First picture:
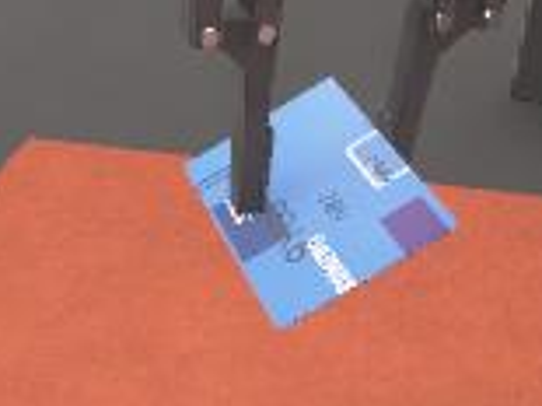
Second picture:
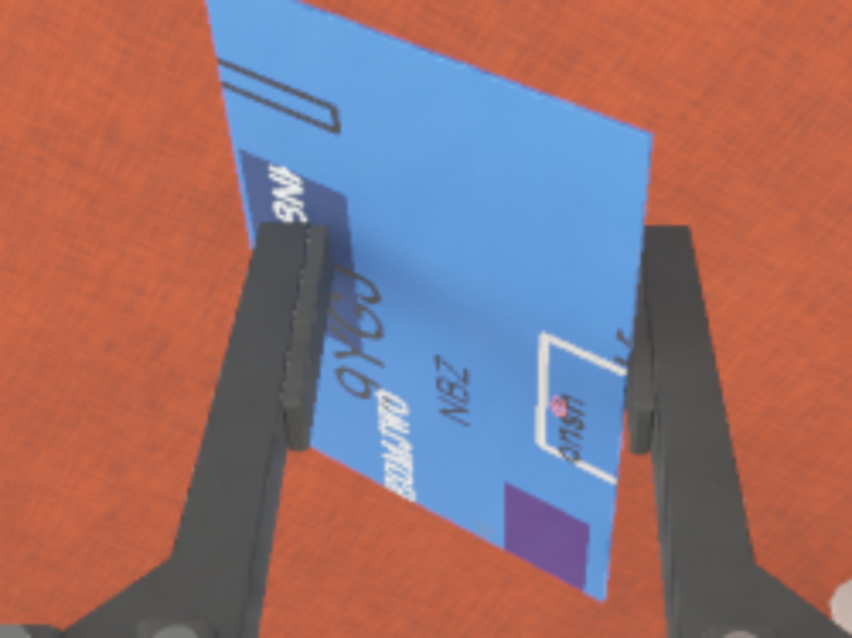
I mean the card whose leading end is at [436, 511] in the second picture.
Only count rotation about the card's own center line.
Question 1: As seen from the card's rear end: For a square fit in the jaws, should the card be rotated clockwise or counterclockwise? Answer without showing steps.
counterclockwise
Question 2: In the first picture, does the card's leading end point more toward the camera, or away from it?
toward
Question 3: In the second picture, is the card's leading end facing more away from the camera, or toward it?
away
